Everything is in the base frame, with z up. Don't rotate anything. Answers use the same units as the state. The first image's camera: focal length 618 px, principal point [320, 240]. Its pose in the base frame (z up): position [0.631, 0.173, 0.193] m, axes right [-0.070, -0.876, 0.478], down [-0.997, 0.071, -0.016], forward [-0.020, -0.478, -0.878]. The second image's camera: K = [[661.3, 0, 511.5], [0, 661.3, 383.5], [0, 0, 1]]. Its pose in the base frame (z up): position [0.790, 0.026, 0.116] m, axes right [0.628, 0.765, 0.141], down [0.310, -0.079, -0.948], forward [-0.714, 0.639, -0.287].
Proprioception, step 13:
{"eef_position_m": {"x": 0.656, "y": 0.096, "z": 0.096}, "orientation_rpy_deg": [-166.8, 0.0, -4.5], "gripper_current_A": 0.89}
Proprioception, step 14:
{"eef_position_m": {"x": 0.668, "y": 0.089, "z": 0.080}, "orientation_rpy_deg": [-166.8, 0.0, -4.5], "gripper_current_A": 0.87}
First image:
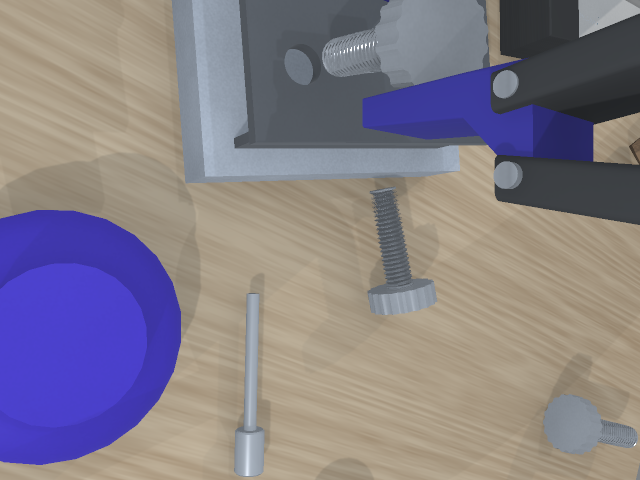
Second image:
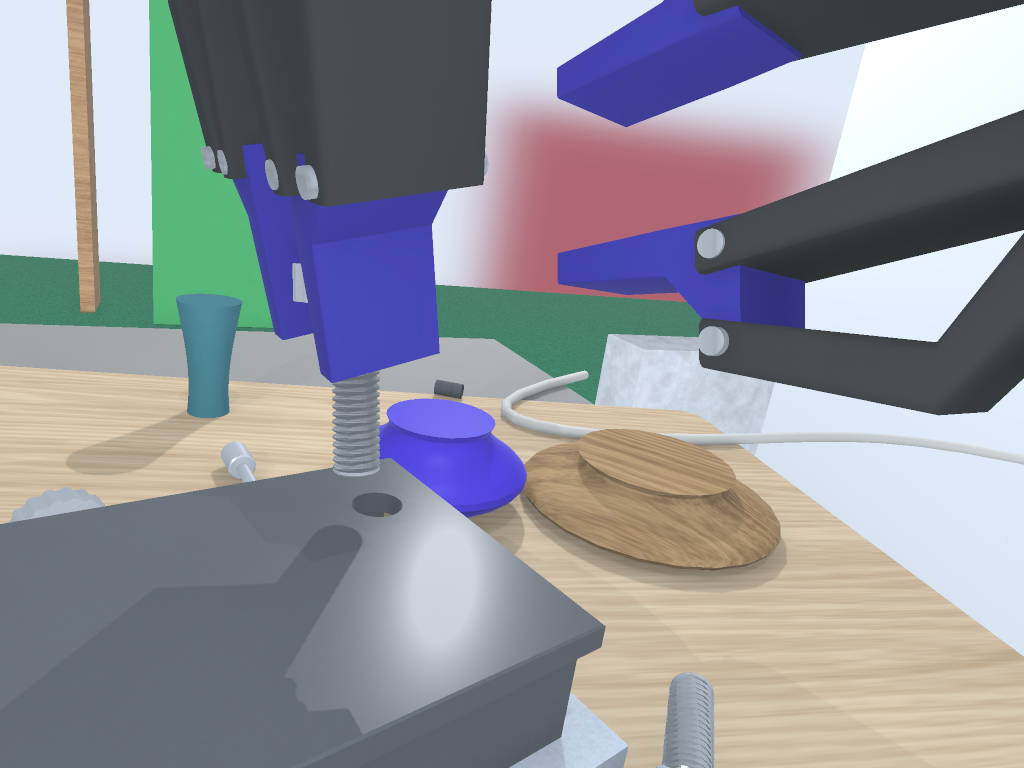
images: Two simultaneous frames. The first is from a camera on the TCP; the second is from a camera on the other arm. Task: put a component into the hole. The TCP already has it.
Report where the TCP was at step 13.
{"x": 0.656, "y": 0.096, "z": 0.096}
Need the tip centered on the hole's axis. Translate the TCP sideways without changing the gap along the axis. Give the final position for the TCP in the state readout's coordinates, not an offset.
{"x": 0.668, "y": 0.094, "z": 0.080}
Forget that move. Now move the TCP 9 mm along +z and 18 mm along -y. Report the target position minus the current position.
{"x": 0.000, "y": -0.018, "z": 0.009}
